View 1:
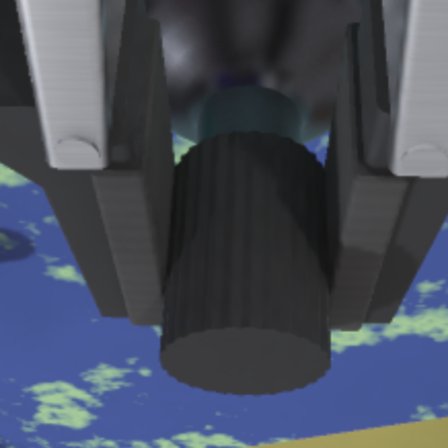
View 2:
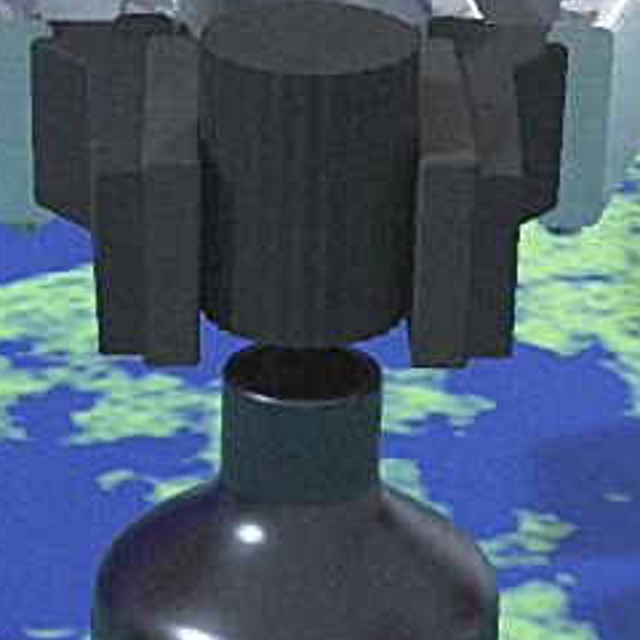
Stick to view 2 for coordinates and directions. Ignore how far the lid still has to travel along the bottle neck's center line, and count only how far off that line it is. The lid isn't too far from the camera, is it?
Yes, it is.

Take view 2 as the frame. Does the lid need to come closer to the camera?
Yes.

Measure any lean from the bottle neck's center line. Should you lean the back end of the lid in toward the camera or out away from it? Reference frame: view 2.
away

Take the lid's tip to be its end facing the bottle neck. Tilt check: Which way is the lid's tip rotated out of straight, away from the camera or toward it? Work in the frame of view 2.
The tip is rotated 2° away from the camera.
